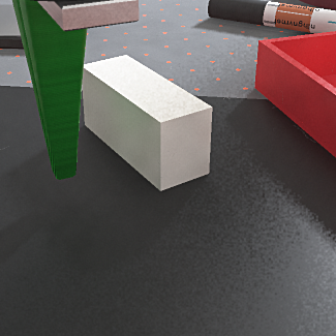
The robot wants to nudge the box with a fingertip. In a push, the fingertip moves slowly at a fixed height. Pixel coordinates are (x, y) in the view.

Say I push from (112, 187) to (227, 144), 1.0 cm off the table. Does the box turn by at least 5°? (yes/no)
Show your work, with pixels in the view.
In the view, it goes mostly right.
The center of mass is at (141, 116). Projected to the push's height, it's at (142, 127).
The push's line passes below the center of mass.
Pushing right, below the center of mass, turns it counterclockwise.
Answer: yes
